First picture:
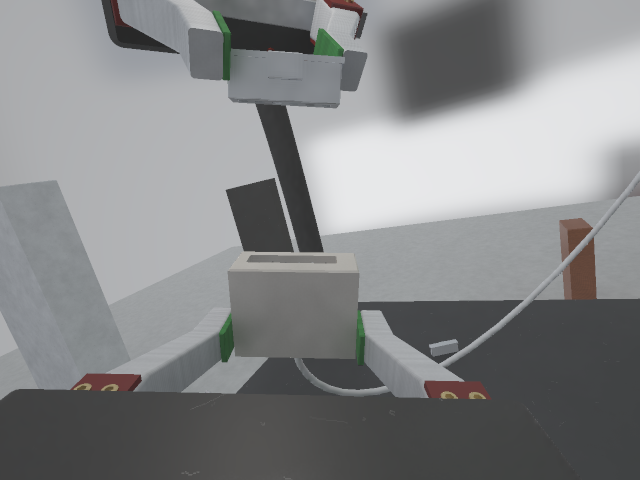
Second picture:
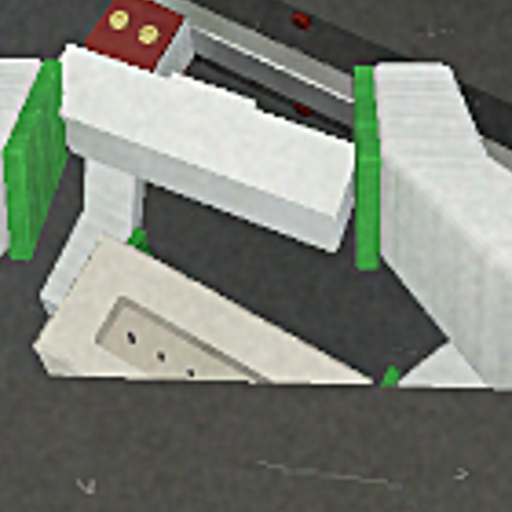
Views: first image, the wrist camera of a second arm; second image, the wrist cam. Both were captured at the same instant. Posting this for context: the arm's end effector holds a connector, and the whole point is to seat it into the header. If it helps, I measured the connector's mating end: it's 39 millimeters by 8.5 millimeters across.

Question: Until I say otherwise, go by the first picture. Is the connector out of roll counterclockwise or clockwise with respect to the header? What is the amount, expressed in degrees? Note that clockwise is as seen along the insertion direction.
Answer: counterclockwise, 6 degrees
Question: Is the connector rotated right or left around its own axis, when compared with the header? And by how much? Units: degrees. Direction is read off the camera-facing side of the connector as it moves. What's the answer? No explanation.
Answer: right, 6 degrees
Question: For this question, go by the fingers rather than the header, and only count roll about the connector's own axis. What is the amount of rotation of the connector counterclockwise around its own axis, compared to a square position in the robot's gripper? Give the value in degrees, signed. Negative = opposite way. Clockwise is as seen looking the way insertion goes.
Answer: -20
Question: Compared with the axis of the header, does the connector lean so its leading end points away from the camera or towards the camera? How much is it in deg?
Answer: towards, 5 degrees
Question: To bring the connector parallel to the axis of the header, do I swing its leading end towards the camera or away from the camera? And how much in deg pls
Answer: away, 5 degrees
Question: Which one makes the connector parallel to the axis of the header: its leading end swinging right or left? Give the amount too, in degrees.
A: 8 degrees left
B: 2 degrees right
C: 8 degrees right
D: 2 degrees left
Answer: B
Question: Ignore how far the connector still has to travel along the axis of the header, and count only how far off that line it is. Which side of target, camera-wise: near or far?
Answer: Near.
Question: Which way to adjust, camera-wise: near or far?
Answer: Far.
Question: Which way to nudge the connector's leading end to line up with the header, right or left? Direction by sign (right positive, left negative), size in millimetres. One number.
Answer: 1
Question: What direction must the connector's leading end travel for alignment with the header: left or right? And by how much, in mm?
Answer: right, 1 mm
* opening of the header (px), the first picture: x=292, y=259
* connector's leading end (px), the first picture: x=285, y=103
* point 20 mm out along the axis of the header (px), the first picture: x=291, y=215
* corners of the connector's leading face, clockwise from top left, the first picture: x=227, y=97, x=340, y=104, x=337, y=108, x=232, y=102
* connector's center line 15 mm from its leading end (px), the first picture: x=285, y=57
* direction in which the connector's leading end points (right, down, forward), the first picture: [-0.04, 0.97, 0.22]
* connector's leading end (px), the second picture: x=209, y=171
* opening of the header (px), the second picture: x=203, y=374
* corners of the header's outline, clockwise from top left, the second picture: x=120, y=293, x=320, y=408, x=295, y=463, x=91, y=341
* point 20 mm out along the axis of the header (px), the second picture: x=196, y=335
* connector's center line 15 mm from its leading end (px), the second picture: x=194, y=125
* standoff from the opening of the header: 63 mm
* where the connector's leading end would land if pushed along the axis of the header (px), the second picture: x=230, y=330
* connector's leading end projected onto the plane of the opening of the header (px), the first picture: x=289, y=266
